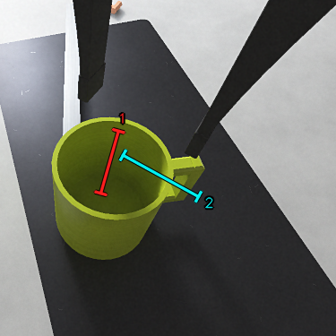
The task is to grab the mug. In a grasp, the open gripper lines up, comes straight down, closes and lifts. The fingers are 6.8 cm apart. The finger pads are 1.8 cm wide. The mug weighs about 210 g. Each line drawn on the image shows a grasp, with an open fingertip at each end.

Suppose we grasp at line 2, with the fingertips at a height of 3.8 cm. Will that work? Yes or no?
No
